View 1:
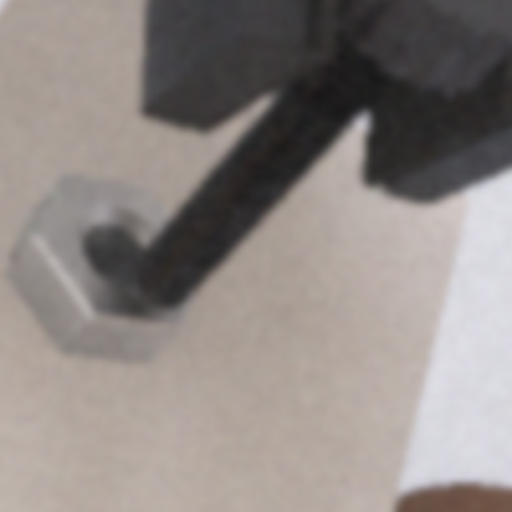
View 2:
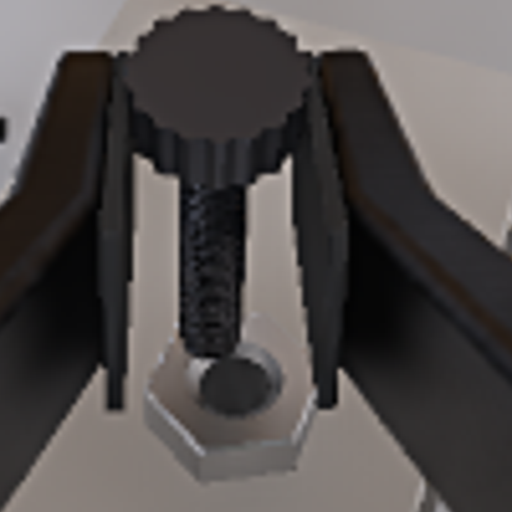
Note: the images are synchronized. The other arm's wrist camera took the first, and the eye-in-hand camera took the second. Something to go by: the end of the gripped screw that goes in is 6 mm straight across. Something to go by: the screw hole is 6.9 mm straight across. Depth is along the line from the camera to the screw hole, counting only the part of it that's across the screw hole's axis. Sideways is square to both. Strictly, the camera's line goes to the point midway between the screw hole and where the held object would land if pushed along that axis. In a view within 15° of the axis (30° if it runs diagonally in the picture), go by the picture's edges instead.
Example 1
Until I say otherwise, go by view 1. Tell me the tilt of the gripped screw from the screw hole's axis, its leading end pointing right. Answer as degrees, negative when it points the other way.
1
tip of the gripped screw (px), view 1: (157, 284)
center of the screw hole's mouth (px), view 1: (124, 248)
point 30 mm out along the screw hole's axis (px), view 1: (331, 17)
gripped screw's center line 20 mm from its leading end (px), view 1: (292, 134)
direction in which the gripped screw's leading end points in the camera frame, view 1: [-0.38, 0.51, 0.77]
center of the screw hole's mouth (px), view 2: (235, 378)
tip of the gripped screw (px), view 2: (210, 337)
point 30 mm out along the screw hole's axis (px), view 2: (245, 178)
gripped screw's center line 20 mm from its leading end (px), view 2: (213, 216)
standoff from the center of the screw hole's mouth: 1.3 mm
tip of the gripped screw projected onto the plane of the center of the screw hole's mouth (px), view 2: (210, 345)
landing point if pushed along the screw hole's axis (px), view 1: (149, 292)

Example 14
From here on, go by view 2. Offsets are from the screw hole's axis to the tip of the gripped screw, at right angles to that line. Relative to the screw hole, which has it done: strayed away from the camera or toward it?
away

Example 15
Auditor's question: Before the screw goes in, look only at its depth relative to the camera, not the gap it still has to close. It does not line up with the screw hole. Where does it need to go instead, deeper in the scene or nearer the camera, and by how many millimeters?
Nearer the camera, 3.9 mm
